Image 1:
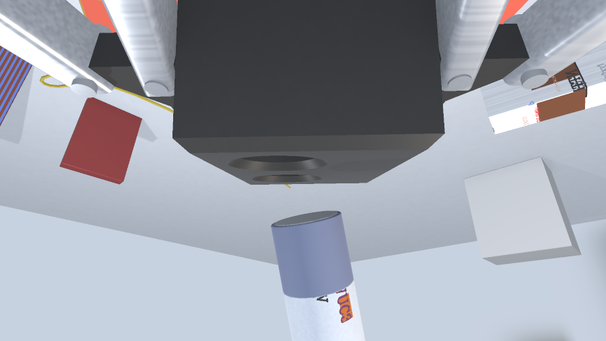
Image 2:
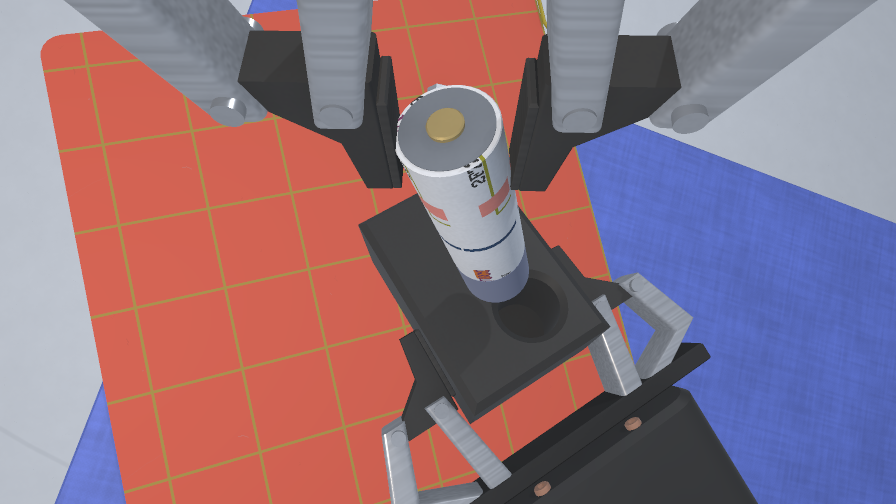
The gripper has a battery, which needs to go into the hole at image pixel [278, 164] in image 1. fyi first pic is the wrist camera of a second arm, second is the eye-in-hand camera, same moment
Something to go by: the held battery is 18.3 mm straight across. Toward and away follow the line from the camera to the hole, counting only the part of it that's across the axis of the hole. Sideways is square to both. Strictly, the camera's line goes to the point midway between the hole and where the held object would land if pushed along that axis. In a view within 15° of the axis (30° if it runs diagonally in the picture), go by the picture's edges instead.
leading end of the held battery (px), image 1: (305, 217)
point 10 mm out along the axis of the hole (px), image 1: (278, 208)
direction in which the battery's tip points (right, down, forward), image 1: [-0.18, -0.98, 0.01]
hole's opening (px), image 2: (529, 305)
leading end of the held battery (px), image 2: (496, 271)
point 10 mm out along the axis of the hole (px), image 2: (535, 294)
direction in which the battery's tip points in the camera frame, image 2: [0.21, 0.40, 0.89]
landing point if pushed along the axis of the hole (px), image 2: (492, 286)
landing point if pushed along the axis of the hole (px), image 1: (305, 170)
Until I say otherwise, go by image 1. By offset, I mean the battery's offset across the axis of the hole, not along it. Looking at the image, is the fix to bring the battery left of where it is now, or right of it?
The fix is to bring it left.
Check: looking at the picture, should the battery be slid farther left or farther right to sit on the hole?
Farther left
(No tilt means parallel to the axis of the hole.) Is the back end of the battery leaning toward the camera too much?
No
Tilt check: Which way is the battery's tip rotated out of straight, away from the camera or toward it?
The tip is rotated 7° toward the camera.
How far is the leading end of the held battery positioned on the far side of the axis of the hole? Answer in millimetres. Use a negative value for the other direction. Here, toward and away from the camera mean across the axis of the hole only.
10.5
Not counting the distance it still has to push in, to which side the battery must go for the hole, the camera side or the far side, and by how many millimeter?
To the camera side, 10.5 mm.
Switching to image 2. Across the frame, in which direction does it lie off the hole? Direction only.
left
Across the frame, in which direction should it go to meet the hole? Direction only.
right
